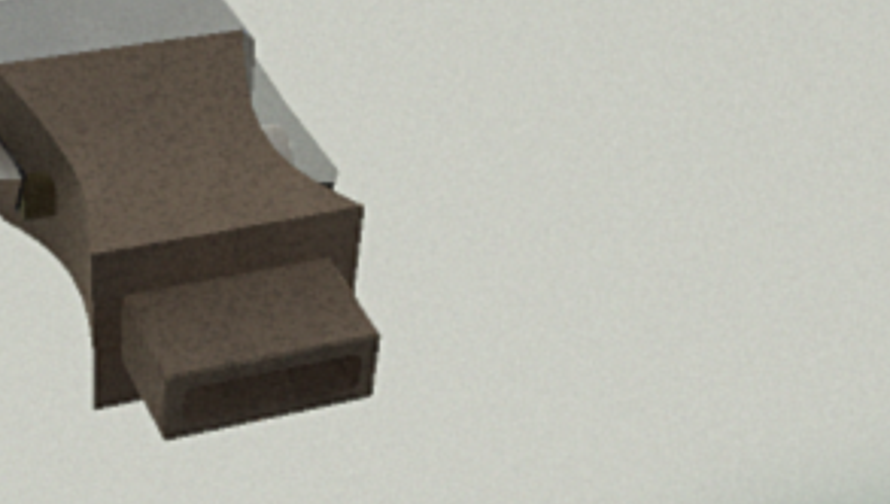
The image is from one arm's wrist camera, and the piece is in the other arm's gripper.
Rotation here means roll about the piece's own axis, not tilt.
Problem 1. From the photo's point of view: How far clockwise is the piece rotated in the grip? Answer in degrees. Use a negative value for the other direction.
-14
